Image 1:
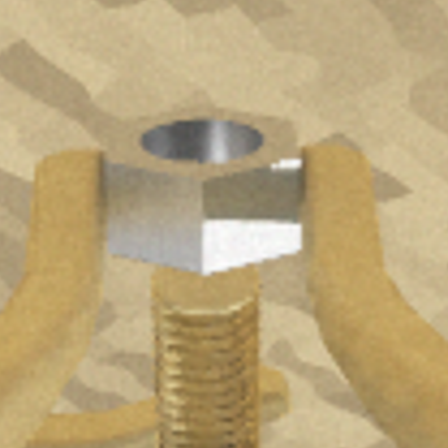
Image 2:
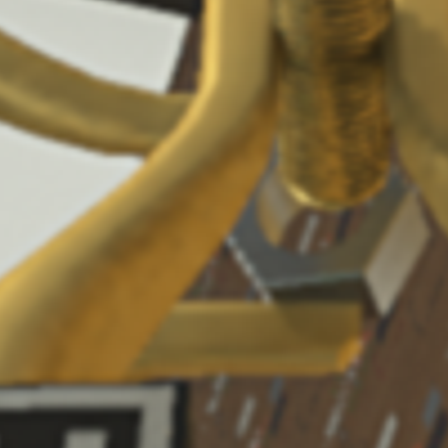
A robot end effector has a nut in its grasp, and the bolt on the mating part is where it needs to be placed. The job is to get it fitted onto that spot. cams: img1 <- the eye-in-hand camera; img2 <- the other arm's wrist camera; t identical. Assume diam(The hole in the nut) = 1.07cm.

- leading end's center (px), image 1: (203, 233)
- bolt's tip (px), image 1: (205, 277)
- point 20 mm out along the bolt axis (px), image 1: (202, 82)
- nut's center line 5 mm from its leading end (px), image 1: (202, 178)
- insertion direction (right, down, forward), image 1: [0.01, 0.82, 0.57]
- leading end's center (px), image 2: (312, 201)
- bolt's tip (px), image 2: (335, 164)
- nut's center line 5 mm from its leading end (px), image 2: (324, 227)
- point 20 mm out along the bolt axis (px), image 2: (336, 273)
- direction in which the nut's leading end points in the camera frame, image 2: [-0.20, -0.57, -0.80]
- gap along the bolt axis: 6.2 mm
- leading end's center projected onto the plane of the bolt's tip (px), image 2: (311, 165)
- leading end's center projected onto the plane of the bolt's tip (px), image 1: (204, 291)
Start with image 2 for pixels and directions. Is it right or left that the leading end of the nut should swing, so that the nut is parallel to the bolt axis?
right
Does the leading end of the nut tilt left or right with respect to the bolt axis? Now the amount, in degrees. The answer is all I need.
11.8 degrees left
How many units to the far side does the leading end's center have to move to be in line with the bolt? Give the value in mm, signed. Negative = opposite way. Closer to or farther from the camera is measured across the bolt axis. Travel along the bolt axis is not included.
+0.1
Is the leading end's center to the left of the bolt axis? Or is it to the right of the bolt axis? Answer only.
left
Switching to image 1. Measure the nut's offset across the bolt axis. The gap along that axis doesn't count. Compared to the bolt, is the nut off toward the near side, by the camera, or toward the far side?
Toward the near side, 2.1 mm.
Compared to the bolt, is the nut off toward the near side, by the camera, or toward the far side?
Toward the near side, 2.1 mm.
